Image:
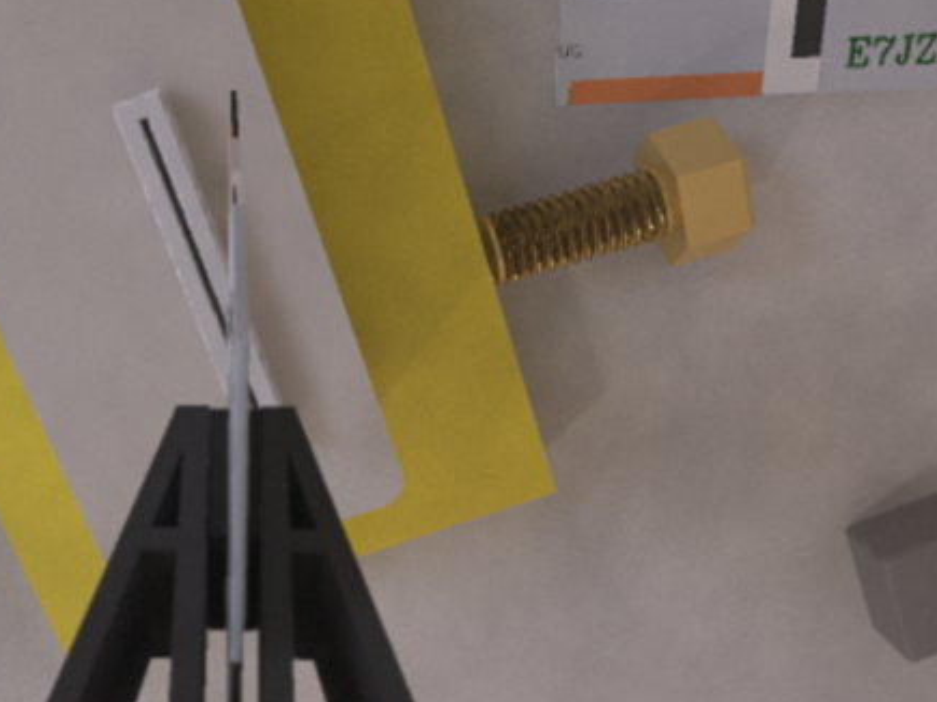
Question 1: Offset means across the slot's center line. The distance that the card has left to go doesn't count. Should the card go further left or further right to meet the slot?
left

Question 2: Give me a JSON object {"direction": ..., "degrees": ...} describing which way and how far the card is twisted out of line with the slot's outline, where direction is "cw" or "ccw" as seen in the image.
{"direction": "cw", "degrees": 21}

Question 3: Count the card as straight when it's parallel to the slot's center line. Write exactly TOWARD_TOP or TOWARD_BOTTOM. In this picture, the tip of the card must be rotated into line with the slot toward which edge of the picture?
TOWARD_BOTTOM

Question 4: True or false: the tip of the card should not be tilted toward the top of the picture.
True

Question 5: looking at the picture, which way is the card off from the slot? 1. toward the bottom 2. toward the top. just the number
2

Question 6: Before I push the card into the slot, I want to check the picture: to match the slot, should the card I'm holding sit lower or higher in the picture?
lower

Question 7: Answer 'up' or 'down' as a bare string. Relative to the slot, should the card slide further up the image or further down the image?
down
